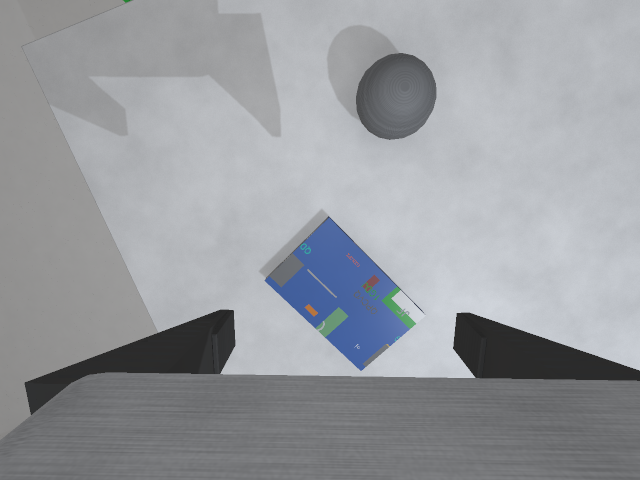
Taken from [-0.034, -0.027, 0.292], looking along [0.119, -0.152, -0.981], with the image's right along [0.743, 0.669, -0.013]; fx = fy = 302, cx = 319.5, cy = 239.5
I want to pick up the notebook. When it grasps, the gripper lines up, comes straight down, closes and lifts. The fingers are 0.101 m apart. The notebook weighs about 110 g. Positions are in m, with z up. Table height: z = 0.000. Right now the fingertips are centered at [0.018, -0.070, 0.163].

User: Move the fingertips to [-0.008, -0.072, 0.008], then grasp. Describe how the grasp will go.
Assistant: It slips out as the fingers close.

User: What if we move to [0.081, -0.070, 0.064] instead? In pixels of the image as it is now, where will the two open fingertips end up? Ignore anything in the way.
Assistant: [331, 318] and [456, 320]

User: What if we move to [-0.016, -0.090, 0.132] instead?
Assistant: [182, 288] and [362, 290]

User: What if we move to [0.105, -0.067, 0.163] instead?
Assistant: [375, 433] and [581, 437]

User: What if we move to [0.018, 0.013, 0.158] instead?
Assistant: [357, 192] and [591, 194]
